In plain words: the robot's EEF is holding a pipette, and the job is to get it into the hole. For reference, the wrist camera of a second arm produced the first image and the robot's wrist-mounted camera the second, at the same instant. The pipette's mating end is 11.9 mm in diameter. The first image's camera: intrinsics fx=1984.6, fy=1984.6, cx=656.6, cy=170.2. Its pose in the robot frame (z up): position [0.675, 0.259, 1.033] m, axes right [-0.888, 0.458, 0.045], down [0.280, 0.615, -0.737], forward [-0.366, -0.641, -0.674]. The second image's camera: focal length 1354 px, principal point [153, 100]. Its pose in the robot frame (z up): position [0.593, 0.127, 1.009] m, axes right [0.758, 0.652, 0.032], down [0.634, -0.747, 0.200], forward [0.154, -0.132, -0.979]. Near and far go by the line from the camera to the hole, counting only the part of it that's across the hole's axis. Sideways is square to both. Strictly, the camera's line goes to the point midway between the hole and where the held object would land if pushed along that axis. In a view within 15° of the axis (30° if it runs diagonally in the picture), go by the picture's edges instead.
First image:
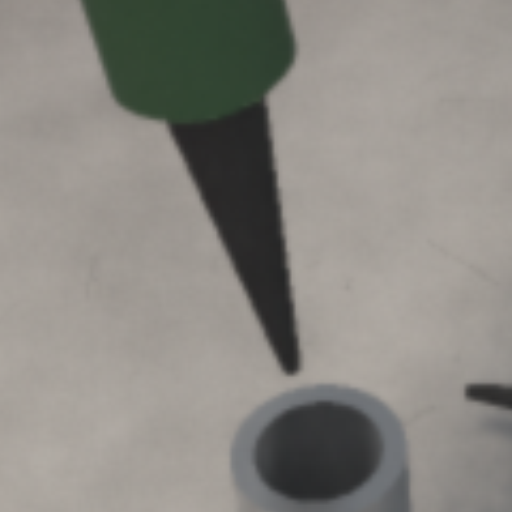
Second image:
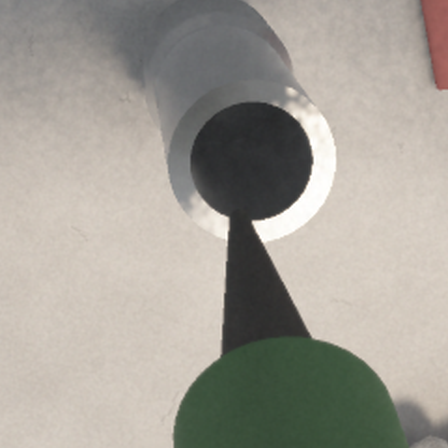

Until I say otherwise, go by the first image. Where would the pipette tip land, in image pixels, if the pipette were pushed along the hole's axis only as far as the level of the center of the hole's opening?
[298, 424]
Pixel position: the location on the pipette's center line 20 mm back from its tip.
[254, 241]
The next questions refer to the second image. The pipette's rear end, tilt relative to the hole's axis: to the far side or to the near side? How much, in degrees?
8° to the far side
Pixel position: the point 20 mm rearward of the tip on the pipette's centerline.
[256, 299]
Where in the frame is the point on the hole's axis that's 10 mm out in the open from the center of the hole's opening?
[260, 182]
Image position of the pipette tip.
[238, 218]
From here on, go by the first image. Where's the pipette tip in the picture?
[291, 367]
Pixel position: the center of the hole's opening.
[318, 450]
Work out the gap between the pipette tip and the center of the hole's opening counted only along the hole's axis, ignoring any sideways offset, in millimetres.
10.4
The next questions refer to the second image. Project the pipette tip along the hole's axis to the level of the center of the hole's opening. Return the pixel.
[231, 195]
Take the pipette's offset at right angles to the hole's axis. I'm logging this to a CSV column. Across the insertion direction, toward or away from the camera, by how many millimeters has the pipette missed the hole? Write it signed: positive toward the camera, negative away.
-3.1
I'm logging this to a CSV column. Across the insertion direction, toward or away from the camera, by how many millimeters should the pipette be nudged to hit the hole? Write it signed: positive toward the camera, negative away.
3.1
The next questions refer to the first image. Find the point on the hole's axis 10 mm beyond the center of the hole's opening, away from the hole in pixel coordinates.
[312, 396]
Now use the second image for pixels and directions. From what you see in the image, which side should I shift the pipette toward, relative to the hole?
The right
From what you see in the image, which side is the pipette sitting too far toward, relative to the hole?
The left
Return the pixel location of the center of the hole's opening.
[251, 162]
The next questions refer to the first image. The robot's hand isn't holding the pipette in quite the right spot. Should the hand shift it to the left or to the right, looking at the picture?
It should shift it to the right.
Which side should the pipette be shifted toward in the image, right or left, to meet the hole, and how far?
Right, 2.1 mm
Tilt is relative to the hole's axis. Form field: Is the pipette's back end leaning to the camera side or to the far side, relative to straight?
The back end leans 5° to the far side.
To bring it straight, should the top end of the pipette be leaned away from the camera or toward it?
Lean it 5 degrees toward the camera.
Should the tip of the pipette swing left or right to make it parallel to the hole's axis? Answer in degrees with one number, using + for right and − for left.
-7
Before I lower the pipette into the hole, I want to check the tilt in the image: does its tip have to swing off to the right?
No
